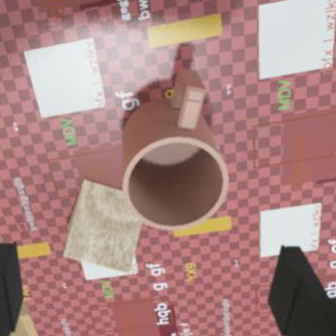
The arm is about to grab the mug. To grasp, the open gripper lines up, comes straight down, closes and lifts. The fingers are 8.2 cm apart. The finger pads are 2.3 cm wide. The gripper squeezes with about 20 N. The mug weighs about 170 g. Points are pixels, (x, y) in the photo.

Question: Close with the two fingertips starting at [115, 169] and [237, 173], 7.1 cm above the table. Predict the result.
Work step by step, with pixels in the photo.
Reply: Way in: clear.
The fingers overlap it by 0.8 cm from their tips.
Width at the pads: 6.9 cm
Once gripped, the pads press on it head-on.
Weight: about 170 g
Center of mass: [170, 150], 0.2 cm horizontally from the middle of where it's gripped
The pads can hold that.
Answer: It's held firmly, and lifts cleanly.
